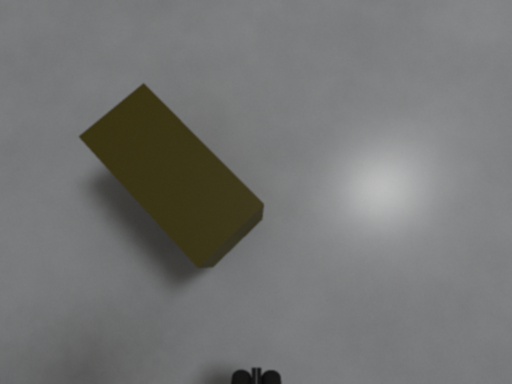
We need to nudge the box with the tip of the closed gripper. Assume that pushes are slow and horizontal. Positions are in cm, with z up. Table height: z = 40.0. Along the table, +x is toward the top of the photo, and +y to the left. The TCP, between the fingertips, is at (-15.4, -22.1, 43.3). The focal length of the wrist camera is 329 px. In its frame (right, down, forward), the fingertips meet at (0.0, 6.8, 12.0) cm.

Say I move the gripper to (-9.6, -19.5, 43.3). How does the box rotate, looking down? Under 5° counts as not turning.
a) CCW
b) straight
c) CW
b

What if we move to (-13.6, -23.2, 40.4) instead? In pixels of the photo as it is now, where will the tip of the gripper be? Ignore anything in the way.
(280, 316)
